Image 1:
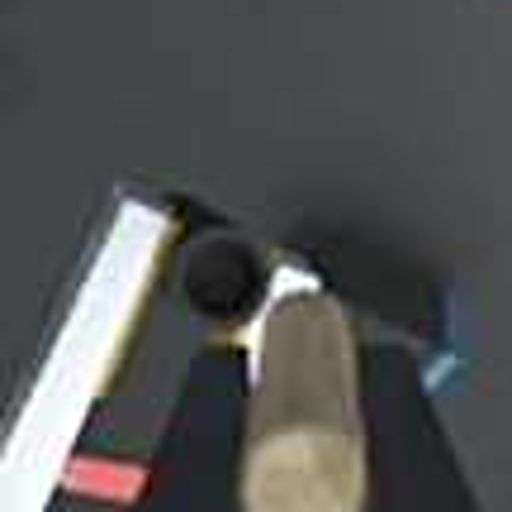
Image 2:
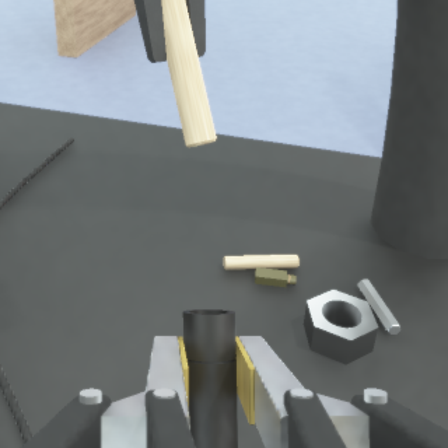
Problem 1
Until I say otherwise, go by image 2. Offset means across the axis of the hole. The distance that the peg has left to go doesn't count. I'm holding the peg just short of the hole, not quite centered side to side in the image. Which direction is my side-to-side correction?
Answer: Rightward.

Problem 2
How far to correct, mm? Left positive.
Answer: -1.5 mm

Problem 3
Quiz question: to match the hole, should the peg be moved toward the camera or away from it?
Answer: Toward it

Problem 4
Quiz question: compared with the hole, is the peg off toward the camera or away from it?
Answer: Away from it

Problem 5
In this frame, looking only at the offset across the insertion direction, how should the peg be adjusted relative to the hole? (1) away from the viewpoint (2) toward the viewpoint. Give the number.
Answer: 2

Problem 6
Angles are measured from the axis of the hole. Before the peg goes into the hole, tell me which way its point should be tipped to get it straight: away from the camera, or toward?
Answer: Toward

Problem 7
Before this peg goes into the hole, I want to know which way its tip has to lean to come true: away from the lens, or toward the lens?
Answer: Toward the lens

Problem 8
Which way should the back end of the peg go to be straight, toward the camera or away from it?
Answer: Away from the camera, by 7°.

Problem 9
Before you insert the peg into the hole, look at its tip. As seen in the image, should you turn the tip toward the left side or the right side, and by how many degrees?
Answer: The left side, 12 degrees

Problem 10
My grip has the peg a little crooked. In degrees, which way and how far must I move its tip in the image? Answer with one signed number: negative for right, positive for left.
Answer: 12°
